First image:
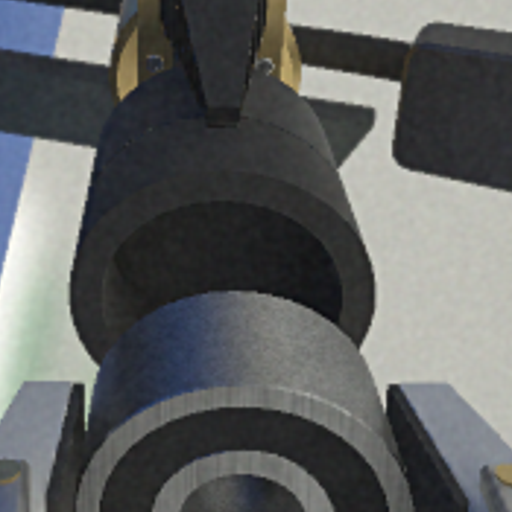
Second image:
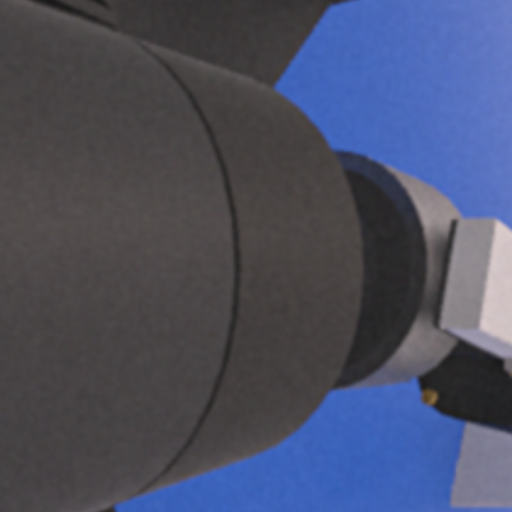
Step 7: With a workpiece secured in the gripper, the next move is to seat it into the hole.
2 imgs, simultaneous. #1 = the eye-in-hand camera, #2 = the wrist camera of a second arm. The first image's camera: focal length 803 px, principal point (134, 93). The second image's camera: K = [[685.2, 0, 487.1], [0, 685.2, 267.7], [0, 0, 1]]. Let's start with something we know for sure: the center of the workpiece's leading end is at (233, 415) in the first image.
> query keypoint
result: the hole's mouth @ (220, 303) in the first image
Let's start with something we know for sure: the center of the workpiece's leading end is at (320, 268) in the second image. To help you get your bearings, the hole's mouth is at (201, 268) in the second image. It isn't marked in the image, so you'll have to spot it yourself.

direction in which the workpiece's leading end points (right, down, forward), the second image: [-0.40, -0.10, -0.91]
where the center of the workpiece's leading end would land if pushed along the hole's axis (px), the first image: (224, 303)
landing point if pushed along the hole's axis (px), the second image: (204, 268)
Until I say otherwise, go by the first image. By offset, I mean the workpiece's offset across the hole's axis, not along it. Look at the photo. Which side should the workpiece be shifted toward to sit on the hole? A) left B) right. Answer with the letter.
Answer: A
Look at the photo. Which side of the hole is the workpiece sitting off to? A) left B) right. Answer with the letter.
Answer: B
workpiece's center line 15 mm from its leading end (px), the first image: (239, 487)
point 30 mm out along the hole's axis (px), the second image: (323, 268)
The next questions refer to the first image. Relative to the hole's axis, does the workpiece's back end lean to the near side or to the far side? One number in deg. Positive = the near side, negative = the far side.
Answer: 6
